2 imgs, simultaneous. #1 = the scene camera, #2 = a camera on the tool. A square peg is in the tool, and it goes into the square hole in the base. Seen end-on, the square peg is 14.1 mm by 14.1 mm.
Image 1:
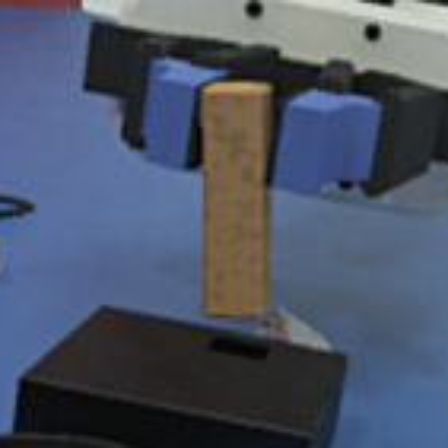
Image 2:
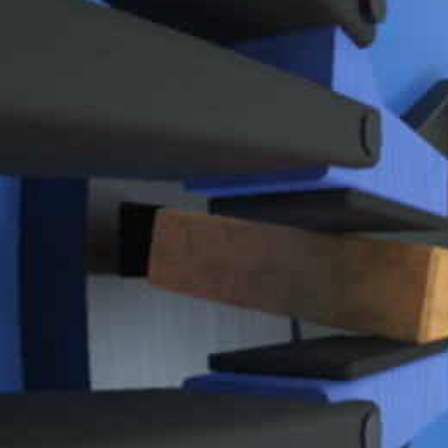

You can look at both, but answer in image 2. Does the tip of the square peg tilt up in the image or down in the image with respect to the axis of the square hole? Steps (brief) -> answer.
Tip at (173, 248)
50 mm back along its center line: (422, 292)
If it were straight, that would be at (425, 240)
The difference has a component of 51.8 px down in the image
At about 6.6 px/mm, that's 51.8 / 6.6 = 7.8 mm
Its tail end leans asin(7.8 / 50) = 9° that way, so its tip points up in the image
=> up
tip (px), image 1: (237, 313)
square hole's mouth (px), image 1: (239, 348)
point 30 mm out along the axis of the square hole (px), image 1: (258, 227)
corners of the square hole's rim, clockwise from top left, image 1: (215, 335), (272, 347), (263, 361), (204, 349)
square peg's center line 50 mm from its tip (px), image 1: (237, 102)
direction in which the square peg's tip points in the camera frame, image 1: [-0.02, 0.96, 0.27]
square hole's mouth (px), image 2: (143, 240)
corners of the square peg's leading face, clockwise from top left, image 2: (156, 213), (197, 218), (189, 281), (147, 280)
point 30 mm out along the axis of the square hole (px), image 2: (269, 234)
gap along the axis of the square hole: 8.4 mm
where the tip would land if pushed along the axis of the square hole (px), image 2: (141, 249)
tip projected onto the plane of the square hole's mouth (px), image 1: (232, 346)
